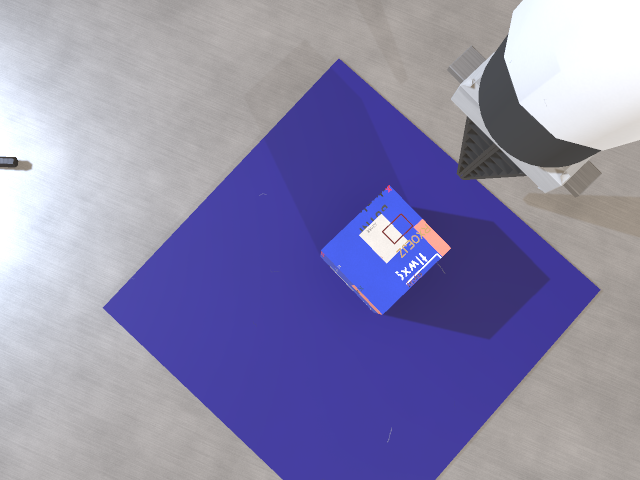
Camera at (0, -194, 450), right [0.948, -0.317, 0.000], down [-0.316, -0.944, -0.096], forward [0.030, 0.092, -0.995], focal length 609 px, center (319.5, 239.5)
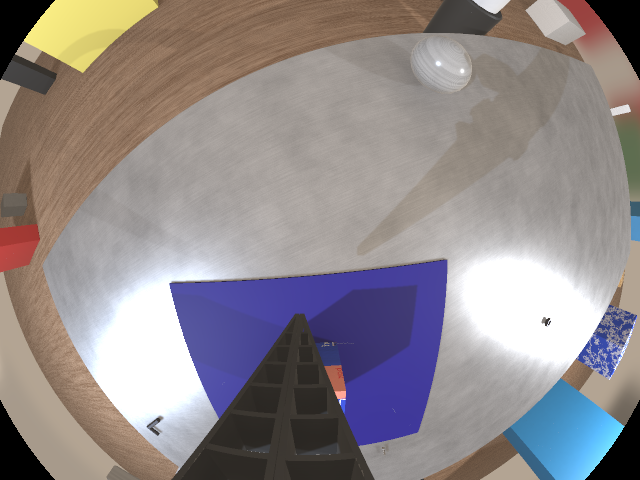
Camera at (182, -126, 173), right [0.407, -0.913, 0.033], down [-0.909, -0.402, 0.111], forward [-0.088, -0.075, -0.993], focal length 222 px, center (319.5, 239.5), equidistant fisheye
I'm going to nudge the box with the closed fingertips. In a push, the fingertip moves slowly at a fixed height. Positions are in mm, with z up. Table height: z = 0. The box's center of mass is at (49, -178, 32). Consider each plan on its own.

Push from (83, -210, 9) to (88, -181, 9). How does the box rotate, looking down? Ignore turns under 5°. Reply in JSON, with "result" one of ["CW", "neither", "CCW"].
{"result": "CCW"}

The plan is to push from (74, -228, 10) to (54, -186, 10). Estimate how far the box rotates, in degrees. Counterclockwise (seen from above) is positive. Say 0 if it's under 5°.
0
